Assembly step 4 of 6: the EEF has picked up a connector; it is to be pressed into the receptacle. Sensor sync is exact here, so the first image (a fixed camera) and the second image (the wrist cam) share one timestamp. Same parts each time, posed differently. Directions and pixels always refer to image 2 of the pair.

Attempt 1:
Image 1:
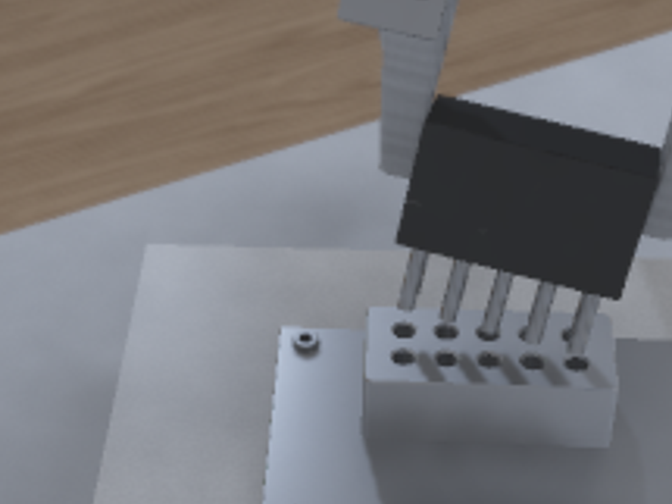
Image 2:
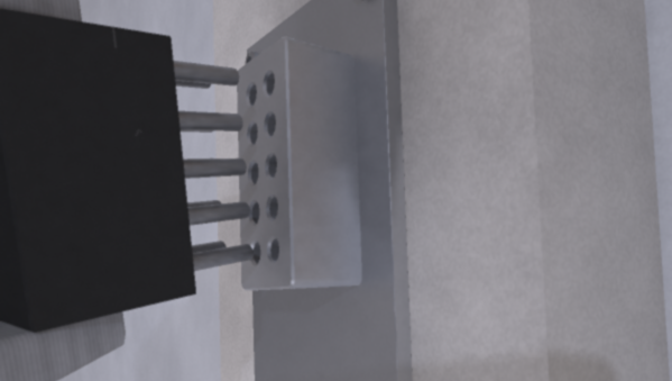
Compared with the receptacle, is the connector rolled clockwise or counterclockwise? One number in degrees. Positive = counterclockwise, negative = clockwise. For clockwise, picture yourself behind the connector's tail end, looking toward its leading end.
-10

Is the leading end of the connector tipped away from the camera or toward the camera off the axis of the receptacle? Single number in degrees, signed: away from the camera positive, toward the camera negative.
+15

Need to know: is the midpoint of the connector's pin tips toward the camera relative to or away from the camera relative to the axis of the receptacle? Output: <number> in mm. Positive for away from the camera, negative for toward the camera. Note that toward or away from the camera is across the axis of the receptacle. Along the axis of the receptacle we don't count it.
+0.5

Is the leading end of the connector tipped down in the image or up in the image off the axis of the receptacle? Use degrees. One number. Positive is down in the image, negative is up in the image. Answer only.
-7
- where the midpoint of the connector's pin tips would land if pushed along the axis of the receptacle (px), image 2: [260, 170]

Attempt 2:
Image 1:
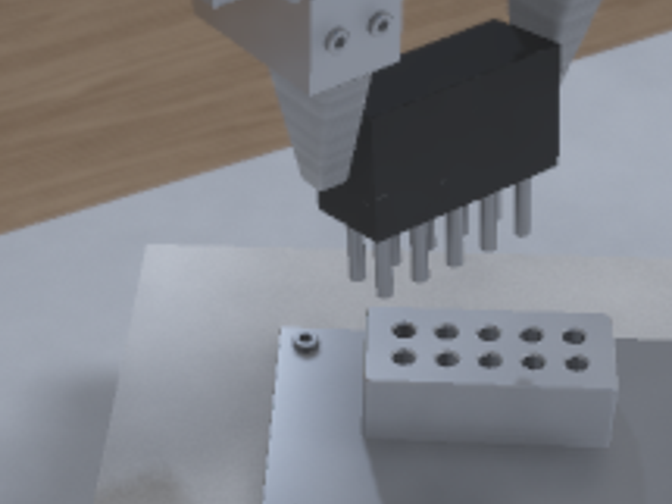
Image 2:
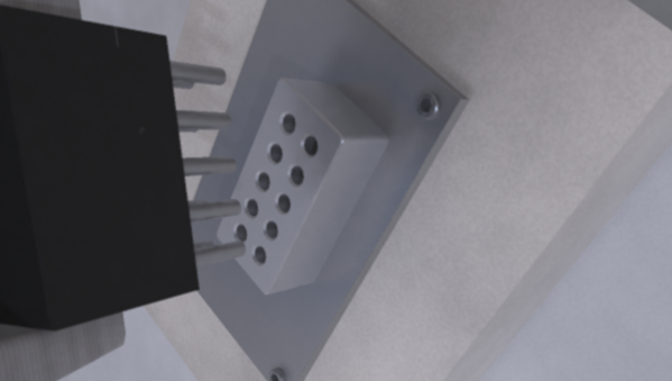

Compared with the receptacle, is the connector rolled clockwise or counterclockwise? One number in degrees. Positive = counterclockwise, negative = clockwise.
+39

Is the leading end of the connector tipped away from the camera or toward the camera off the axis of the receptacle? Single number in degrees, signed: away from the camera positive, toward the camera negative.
+8

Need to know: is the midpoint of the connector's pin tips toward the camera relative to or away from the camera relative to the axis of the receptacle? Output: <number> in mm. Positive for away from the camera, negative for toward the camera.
-8.3

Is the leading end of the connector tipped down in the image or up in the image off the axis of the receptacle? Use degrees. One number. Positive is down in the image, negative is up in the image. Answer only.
-1
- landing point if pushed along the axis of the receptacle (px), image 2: [294, 162]

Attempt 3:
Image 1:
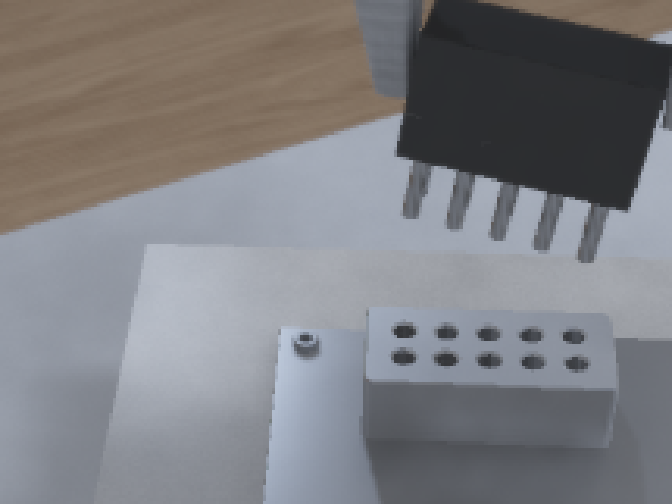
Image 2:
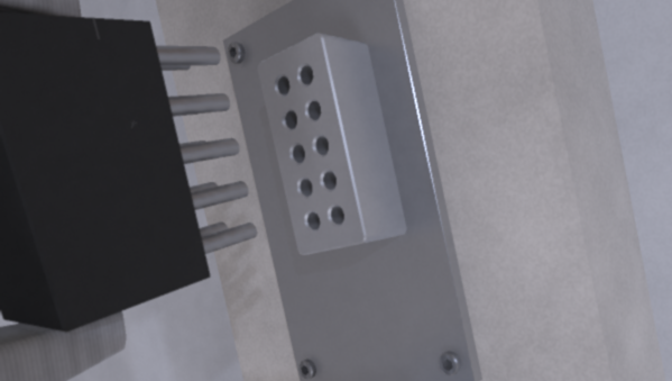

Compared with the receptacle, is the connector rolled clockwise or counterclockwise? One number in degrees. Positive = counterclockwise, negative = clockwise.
-11

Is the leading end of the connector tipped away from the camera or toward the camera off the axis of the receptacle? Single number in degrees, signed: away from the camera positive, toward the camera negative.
+4

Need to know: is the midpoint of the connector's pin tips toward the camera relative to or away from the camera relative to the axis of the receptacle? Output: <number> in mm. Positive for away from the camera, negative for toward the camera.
-3.7

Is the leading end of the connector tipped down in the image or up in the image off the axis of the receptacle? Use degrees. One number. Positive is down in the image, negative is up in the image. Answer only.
-7
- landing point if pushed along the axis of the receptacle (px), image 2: [319, 146]
